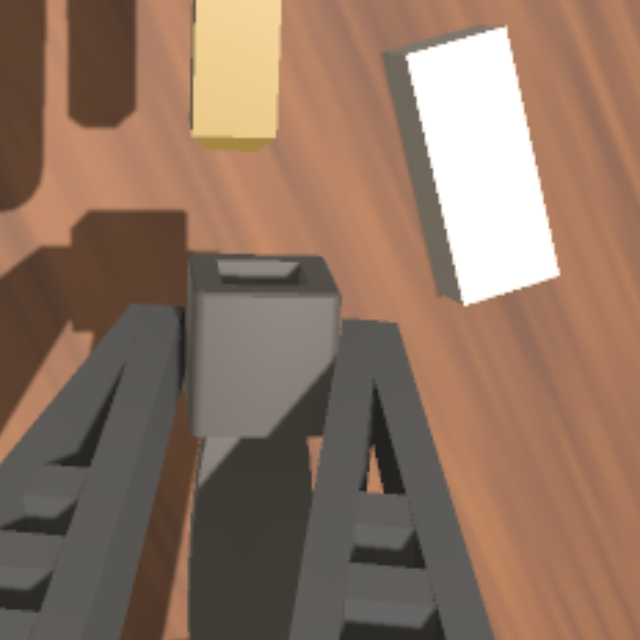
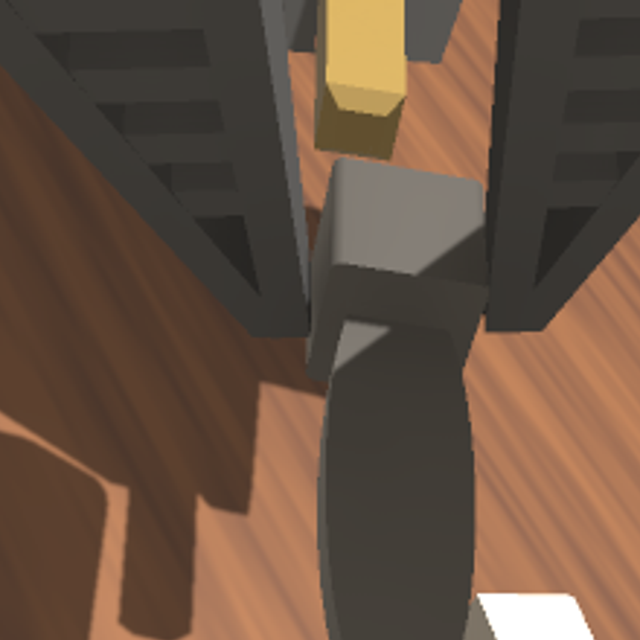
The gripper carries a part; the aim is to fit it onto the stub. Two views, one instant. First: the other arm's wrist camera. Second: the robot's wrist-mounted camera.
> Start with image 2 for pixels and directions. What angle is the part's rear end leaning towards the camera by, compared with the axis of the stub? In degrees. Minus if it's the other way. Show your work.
Leading end at (394, 226)
30 mm back along its center line: (396, 514)
If it were straight, that would be at (399, 511)
The difference has a component of 3.5 px farther from the camera
At about 9.75 px/mm, that's 3.5 / 9.75 = 0.4 mm
Its rear end leans asin(0.4 / 30) = 1° that way, so its leading end points closer to the camera
So: -1
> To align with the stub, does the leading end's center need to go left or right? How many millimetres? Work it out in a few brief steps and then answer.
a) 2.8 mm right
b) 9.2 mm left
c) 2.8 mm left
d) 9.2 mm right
Leading end at (394, 226), stub at (359, 132)
Gap along the axis ≈ 10.6 mm
Pushed straight on, it lands at (393, 143)
Its miss has a component of 34.2 px right
Scale that way ≈ 12.14 px/mm
Offset = 34.2 / 12.14 = 2.8 mm
So: c
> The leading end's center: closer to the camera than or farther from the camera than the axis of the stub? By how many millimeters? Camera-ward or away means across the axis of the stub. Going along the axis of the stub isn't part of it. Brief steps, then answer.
Image 2: leading end at (394, 226), stub at (359, 132)
Image 1: leading end at (262, 272), stub at (231, 146)
Let g be the gap along the axis, d the offset away from image 2's camera, and s the offset to the right in image 2
s ≈ 2.8 mm
In image 2 it looks 7.1 mm out along the axis: 0.59 g + 0.81 d - 0.01 s = 7.1
In image 1 it looks 10.3 mm out along the axis: 0.98 g - 0.19 d + 0.02 s = 10.3
Solving: g = 10.7 mm, d = 1.0 mm
So: 1.0 mm farther
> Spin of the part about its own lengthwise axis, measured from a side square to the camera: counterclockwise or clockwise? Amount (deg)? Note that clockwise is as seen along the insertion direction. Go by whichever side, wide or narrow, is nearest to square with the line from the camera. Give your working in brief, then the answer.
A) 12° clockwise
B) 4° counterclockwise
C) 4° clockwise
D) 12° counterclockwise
Across its leading end, its midline runs from (320, 214) to (467, 239)
Square to the camera, that would run from (319, 227) to (469, 226)
So it's rolled about 12° clockwise
So: A
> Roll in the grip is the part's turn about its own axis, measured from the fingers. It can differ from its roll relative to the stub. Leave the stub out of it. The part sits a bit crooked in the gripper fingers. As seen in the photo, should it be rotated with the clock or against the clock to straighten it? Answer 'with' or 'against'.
against
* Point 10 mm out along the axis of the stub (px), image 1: (227, 266)
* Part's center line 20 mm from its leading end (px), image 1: (252, 496)
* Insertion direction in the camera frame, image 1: [0.03, -0.97, -0.25]
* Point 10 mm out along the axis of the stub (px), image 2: (358, 211)
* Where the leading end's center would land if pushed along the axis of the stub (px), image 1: (267, 145)
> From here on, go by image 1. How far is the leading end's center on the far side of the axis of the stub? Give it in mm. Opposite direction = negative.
0.7
